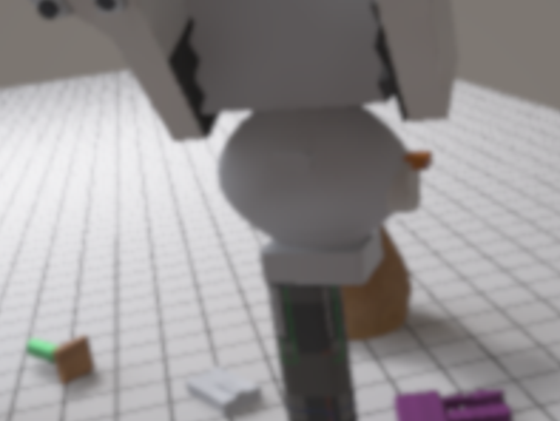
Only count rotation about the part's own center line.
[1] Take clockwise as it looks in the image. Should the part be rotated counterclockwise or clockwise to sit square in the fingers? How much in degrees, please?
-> 0 degrees
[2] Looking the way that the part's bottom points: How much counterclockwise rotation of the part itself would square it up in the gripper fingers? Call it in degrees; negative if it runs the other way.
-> 0
